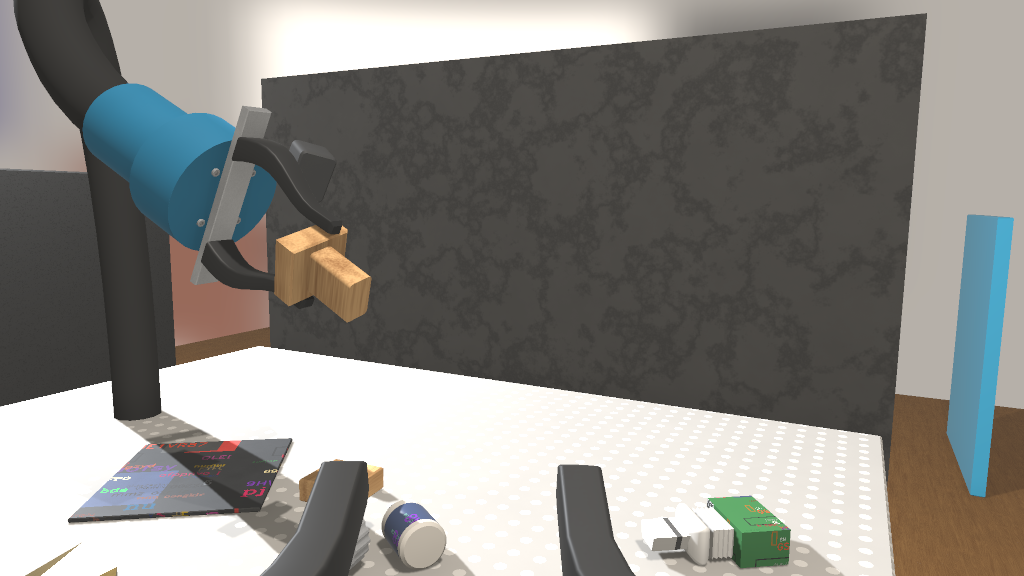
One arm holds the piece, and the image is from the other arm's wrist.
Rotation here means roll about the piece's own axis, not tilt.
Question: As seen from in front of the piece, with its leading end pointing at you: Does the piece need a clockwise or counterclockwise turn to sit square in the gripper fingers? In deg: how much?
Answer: Clockwise, 19°
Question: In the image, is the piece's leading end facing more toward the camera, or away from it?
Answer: Toward
